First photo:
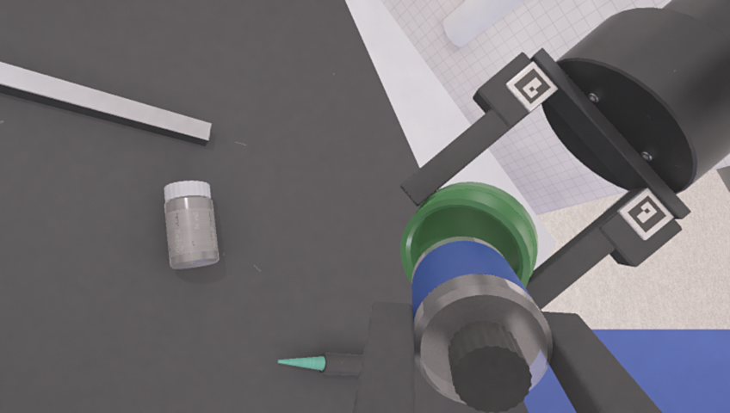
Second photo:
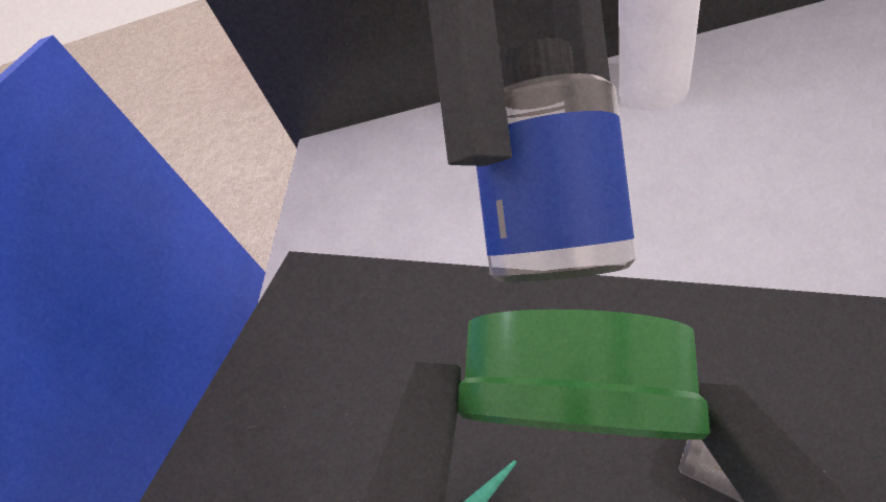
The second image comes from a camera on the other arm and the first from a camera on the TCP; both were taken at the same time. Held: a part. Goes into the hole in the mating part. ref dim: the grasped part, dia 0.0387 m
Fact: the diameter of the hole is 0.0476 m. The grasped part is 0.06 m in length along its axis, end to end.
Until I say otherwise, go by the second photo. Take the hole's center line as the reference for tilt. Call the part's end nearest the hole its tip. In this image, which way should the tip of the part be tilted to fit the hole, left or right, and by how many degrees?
Left, 7 degrees

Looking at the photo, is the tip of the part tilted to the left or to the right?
To the right.

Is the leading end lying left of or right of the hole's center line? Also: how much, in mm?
left, 3.3 mm

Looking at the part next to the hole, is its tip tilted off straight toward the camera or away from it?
Its tip is tilted off away from the camera.

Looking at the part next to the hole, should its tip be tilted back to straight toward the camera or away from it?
Its tip should be tilted back toward the camera.

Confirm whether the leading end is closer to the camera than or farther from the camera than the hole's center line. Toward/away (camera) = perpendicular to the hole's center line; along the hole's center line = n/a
closer

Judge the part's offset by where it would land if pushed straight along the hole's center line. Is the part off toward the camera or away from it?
toward

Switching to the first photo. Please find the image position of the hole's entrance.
x=460, y=260

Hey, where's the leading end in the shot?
x=460, y=281

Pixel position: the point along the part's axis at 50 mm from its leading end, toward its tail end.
x=484, y=356

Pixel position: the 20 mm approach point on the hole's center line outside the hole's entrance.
x=448, y=281

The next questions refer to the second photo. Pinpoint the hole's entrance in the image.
x=574, y=330

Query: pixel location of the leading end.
x=561, y=273

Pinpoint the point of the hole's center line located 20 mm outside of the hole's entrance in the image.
x=573, y=258

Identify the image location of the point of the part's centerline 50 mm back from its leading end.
x=538, y=90

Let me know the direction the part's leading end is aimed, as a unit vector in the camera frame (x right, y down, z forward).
[0.12, 0.99, 0.00]

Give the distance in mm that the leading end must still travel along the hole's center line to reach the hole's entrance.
15.2 mm

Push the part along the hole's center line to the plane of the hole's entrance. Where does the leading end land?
x=561, y=328

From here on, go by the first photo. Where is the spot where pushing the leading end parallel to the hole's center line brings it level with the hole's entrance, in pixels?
x=468, y=265
